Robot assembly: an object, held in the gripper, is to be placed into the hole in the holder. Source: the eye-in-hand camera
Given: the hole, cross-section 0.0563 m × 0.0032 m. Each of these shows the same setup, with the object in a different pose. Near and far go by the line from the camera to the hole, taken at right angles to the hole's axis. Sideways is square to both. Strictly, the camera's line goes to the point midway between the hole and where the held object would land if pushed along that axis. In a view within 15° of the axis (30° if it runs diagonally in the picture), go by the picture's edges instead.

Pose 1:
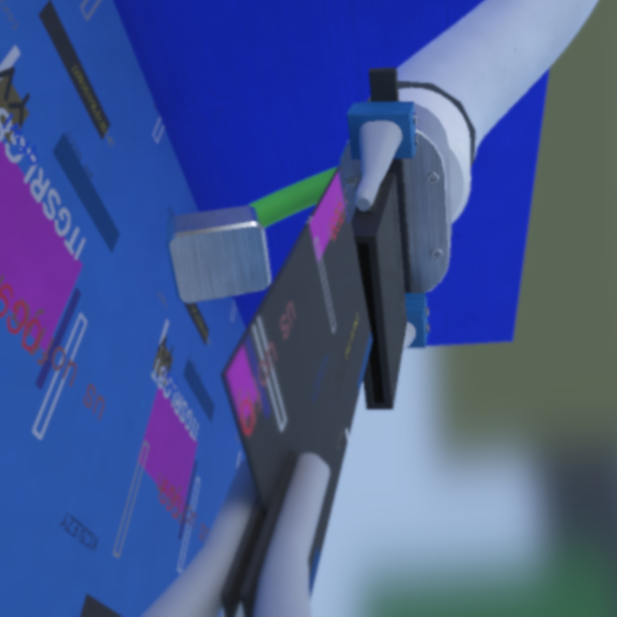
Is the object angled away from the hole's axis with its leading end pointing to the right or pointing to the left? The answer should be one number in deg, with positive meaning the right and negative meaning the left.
0.0

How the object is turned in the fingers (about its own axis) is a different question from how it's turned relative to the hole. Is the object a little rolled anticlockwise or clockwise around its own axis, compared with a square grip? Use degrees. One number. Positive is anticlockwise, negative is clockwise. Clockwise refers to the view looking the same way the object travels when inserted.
6.1

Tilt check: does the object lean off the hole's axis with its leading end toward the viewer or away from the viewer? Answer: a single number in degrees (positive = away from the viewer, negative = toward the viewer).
0.0
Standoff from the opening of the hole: 3.3 mm

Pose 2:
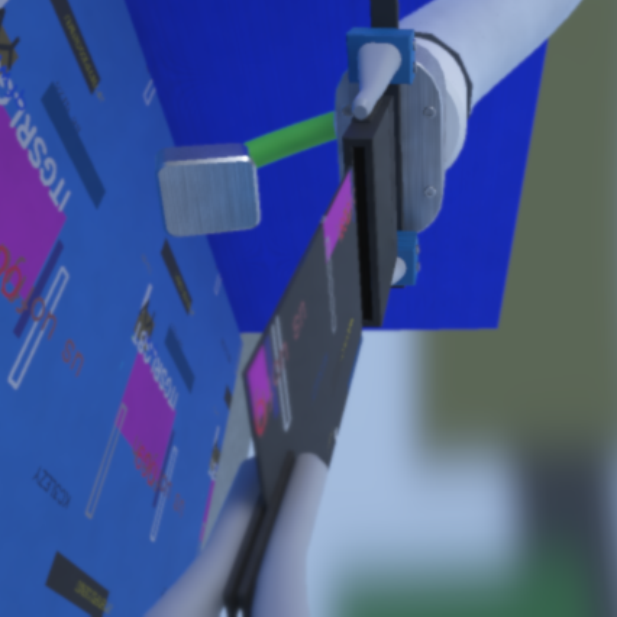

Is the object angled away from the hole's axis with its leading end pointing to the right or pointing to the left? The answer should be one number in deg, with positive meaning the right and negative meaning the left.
0.0

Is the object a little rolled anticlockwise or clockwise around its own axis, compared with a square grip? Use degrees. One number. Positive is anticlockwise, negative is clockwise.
0.0

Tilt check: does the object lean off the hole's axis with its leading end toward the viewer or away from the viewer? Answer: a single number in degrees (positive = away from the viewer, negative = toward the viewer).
0.0
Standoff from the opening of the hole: 12.1 mm

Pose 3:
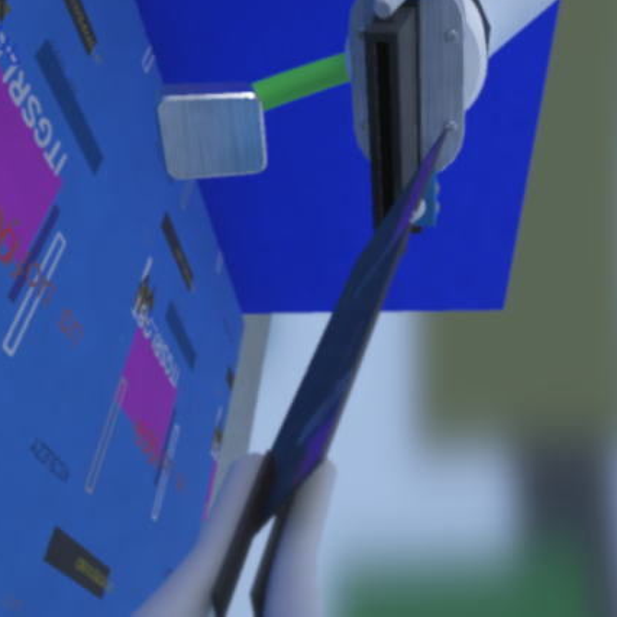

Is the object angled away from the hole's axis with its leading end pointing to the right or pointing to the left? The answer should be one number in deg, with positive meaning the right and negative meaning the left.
4.6

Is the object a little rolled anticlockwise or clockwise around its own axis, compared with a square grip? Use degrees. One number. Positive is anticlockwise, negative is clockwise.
-29.2

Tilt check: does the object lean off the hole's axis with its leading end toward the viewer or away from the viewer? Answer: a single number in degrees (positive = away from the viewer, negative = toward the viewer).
-16.1
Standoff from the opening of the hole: 7.8 mm

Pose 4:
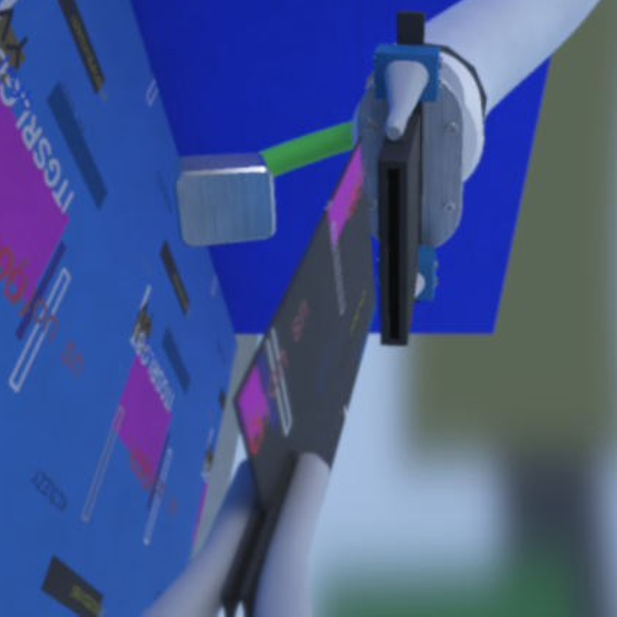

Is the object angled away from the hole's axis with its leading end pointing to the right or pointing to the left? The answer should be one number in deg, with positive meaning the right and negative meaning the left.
1.0

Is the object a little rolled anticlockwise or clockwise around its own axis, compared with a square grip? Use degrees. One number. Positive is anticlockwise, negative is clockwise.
0.2

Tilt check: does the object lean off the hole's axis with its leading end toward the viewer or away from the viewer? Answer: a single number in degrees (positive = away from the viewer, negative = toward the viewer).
-8.1
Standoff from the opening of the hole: 10.9 mm
